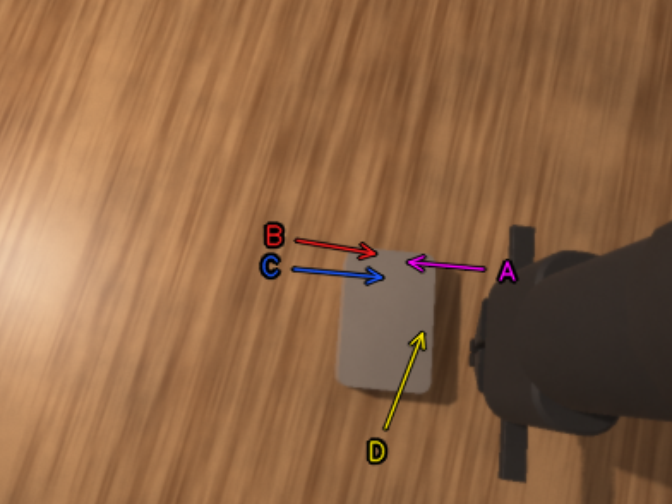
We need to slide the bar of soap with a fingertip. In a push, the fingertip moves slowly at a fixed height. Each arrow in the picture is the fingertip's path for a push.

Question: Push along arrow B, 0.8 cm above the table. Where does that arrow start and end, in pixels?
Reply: From (296, 240) to (374, 253)

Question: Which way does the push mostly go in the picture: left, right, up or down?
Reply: right

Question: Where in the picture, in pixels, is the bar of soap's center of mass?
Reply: (384, 320)

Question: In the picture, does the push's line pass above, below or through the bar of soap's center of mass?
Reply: Above it

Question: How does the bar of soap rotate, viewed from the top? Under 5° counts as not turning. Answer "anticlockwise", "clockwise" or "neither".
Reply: clockwise
